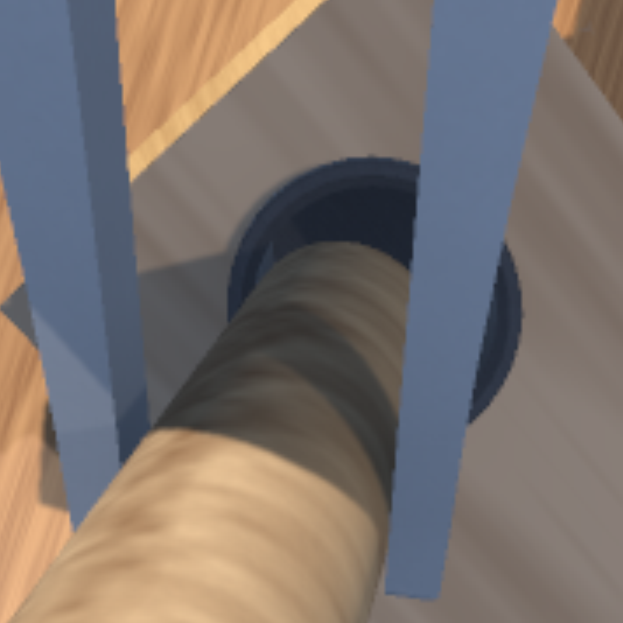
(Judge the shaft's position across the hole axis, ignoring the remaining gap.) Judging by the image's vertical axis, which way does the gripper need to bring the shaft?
Up
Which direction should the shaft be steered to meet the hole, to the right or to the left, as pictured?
It should be steered to the right.
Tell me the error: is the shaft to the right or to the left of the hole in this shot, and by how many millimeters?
To the left, 3 millimeters
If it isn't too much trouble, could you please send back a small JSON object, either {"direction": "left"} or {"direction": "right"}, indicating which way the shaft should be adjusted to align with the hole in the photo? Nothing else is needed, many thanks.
{"direction": "right"}
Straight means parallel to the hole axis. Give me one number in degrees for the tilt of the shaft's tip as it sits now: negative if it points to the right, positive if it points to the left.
-7.2°
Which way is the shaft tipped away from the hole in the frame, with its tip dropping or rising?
rising
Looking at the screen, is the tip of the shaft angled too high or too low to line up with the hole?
Too high
